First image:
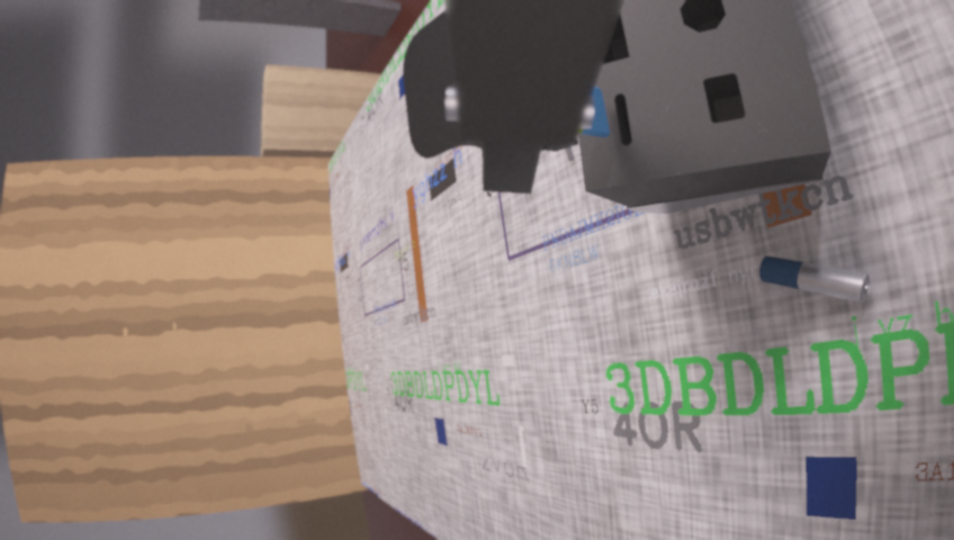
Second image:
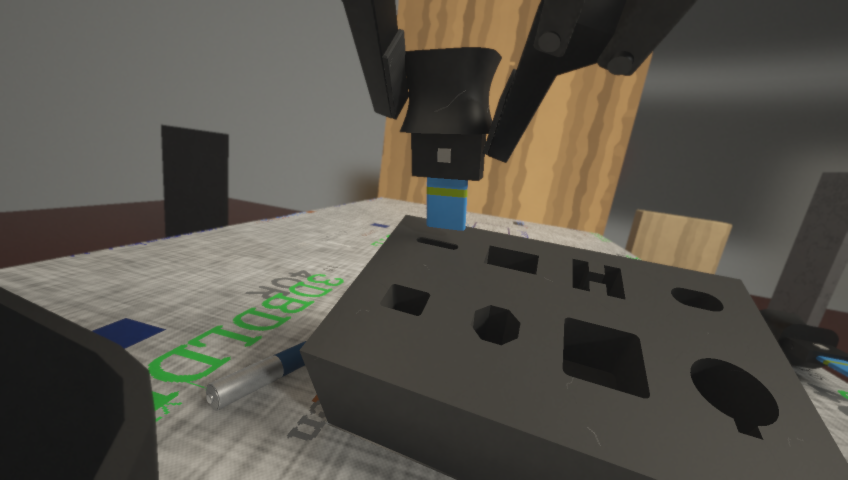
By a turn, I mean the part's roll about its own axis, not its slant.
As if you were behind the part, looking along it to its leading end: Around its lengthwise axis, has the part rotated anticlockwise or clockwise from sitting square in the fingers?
clockwise
